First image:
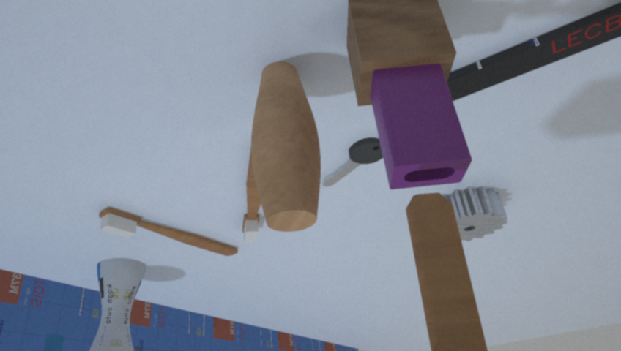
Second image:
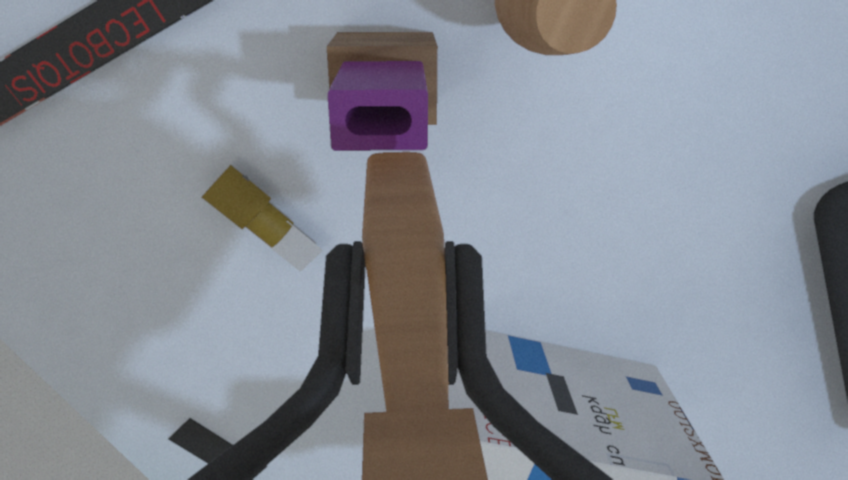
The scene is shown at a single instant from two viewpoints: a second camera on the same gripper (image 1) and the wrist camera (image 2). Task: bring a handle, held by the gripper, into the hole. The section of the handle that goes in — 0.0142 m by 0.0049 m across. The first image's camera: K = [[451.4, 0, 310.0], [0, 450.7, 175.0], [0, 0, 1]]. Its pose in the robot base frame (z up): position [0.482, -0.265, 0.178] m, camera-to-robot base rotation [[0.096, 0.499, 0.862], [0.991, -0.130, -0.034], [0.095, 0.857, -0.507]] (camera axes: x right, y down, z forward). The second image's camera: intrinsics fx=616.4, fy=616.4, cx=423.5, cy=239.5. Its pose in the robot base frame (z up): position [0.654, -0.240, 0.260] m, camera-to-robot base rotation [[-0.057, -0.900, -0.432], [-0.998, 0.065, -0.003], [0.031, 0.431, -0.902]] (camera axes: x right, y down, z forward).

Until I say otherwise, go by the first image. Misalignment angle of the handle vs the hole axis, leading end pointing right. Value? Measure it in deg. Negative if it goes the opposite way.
2

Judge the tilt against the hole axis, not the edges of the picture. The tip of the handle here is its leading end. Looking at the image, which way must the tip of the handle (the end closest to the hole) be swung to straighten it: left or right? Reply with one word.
left

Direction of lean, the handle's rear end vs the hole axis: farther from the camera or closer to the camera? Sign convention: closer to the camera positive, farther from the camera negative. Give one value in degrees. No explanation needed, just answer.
-1

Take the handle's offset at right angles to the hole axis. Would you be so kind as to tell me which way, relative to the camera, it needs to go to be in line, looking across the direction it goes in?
Away from the camera

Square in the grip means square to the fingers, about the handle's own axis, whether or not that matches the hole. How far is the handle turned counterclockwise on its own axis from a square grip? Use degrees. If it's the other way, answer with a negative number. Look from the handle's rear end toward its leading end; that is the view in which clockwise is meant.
0

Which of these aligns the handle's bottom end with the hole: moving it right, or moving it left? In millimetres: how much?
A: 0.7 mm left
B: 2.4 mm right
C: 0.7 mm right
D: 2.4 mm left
B

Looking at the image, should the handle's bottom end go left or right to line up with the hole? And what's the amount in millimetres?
Right, 2.4 mm

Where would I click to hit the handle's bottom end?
(426, 195)

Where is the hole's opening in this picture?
(429, 174)

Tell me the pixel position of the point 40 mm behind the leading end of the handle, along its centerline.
(455, 330)

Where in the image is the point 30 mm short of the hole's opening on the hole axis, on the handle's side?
(452, 261)

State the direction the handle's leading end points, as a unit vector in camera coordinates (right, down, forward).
[-0.06, -0.87, 0.49]

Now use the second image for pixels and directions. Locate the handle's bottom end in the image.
(396, 157)

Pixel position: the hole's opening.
(378, 120)

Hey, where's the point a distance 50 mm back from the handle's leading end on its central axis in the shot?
(403, 243)

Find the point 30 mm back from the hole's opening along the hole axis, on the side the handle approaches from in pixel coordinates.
(373, 157)

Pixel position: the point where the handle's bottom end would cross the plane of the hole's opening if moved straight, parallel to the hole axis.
(396, 144)

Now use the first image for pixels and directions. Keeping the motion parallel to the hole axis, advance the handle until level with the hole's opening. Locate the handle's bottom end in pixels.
(419, 166)

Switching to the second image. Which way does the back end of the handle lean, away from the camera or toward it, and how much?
Toward the camera, 2 degrees.

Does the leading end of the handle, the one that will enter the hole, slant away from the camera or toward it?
away
